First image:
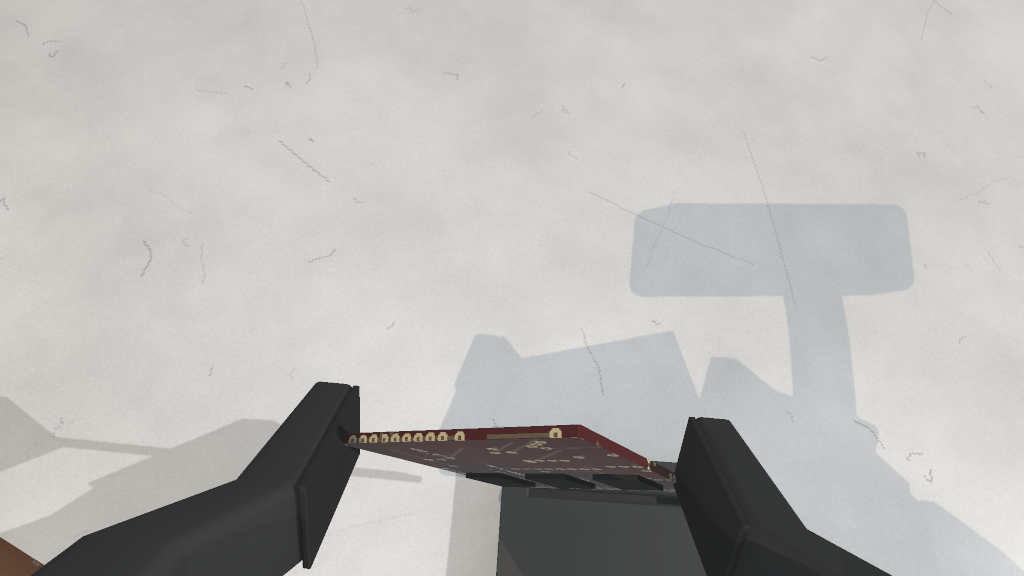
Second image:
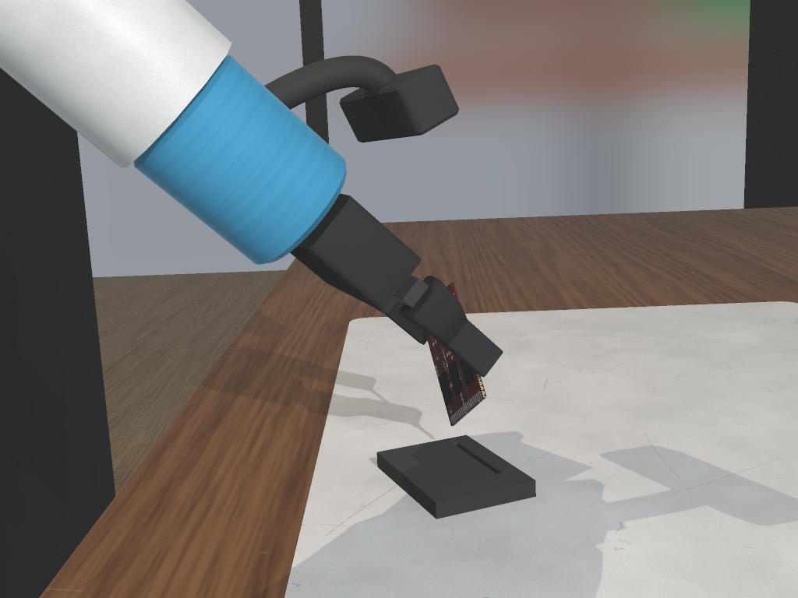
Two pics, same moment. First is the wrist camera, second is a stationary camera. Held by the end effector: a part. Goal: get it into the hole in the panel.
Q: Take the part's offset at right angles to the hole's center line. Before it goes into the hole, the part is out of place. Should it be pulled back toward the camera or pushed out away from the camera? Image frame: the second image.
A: Pulled back
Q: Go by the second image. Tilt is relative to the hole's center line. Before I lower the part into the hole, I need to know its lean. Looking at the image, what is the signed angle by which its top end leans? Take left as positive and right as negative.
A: 14°
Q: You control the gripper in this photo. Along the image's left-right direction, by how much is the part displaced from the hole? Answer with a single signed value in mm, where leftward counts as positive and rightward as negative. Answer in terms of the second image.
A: +3.3 mm
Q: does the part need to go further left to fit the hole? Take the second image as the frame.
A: no
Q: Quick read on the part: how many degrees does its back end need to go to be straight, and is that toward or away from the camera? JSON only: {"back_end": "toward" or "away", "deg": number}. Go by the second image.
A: {"back_end": "toward", "deg": 32}
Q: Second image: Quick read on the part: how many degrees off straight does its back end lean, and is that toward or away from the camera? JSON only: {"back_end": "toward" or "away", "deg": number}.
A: {"back_end": "away", "deg": 32}
